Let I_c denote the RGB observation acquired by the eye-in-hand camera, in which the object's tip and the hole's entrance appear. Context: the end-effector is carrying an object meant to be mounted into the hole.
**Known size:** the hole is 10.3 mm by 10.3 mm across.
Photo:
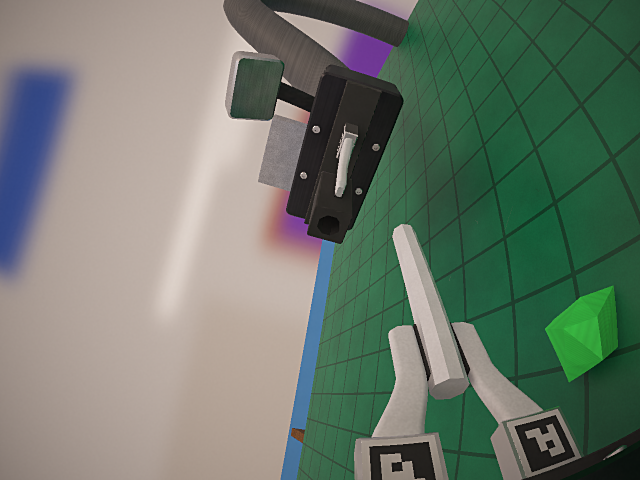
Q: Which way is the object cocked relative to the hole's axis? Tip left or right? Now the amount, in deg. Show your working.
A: Tip at (403, 234)
50 mm back along its center line: (428, 312)
If it were straight, that would be at (420, 324)
The difference has a component of 6.6 px right
At about 3.08 px/mm, that's 6.6 / 3.08 = 2.1 mm
Its rear end leans asin(2.1 / 50) = 2° that way, so its tip points left
So: Left, 2°
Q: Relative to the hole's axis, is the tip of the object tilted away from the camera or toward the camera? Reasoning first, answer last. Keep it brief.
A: Tip at (403, 234)
50 mm back along its center line: (428, 312)
If it were straight, that would be at (420, 324)
The difference has a component of 10.8 px toward the camera
At about 2.02 px/mm, that's 10.8 / 2.02 = 5.3 mm
Its rear end leans asin(5.3 / 50) = 6° that way, so its tip points away from the camera
So: Away
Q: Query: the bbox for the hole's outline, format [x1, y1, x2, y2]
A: [317, 215, 340, 235]
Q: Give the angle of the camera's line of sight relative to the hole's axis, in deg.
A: 34°
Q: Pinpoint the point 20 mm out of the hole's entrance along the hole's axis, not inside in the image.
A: (325, 253)
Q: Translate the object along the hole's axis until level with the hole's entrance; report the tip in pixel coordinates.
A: (402, 227)
